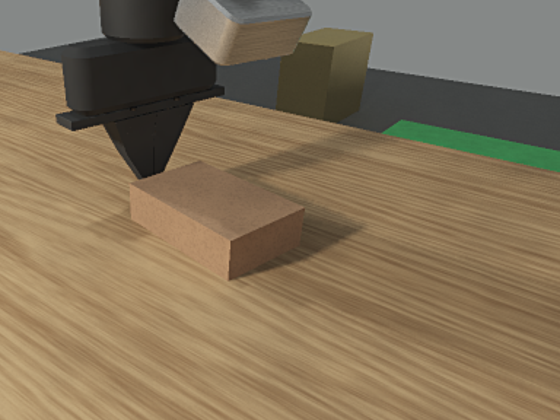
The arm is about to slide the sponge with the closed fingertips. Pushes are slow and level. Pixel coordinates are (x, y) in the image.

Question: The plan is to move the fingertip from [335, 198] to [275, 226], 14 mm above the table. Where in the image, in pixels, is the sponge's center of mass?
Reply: [212, 213]

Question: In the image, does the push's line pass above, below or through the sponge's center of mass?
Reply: Below it

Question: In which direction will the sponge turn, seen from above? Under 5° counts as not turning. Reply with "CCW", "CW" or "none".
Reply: CW
